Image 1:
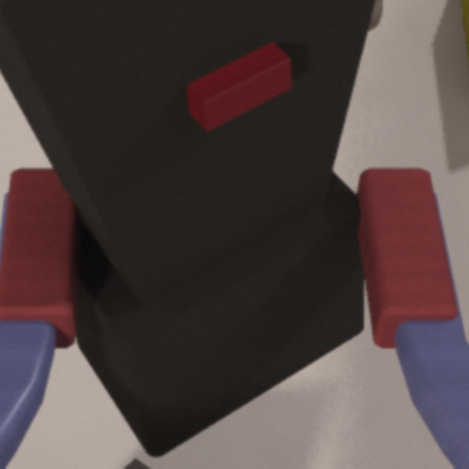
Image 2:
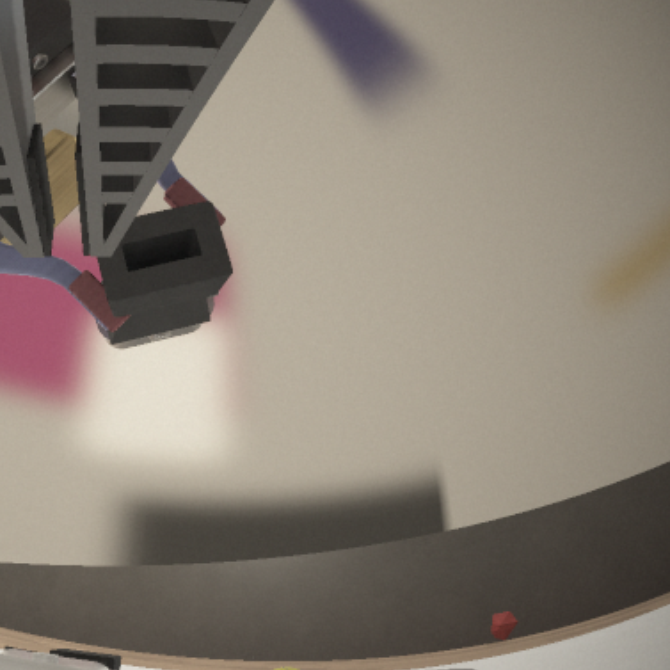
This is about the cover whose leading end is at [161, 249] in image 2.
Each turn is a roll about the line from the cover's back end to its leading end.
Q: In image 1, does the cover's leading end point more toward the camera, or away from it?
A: Away
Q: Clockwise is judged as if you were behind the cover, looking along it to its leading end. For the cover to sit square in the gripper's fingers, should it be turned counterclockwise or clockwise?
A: Clockwise
